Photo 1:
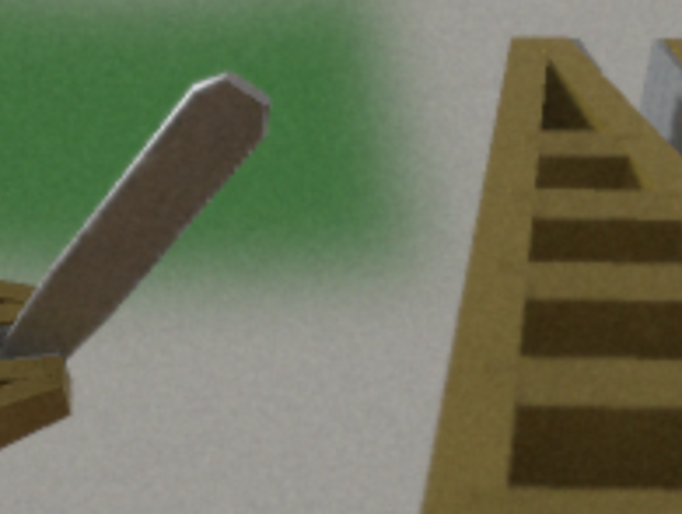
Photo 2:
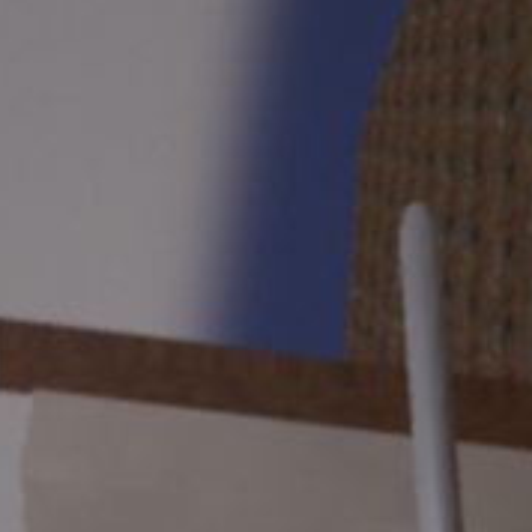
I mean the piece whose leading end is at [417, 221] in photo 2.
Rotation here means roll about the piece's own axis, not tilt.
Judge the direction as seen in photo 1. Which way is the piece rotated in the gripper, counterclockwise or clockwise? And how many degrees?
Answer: 19° clockwise
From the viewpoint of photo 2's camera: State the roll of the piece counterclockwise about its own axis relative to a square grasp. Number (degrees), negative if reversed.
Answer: 19
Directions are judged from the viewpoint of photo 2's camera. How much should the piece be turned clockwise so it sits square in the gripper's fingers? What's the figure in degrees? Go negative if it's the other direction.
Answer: 19
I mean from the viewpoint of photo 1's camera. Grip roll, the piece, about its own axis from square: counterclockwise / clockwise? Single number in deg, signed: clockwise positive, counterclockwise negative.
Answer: 19
